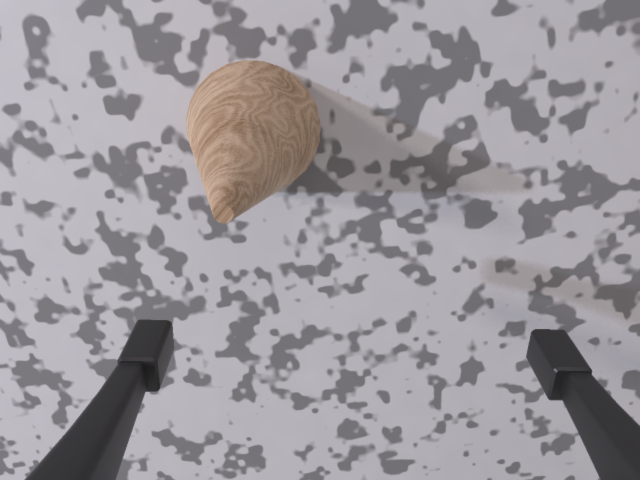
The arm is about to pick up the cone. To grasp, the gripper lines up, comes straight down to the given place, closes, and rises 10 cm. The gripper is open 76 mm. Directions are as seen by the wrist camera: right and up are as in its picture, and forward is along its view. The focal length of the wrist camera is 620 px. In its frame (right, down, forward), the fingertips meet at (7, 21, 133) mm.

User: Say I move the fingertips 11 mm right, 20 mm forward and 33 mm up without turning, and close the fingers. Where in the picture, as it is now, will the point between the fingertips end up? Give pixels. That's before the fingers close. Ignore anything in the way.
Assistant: (391, 194)

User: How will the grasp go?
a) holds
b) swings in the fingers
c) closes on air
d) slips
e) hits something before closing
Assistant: e
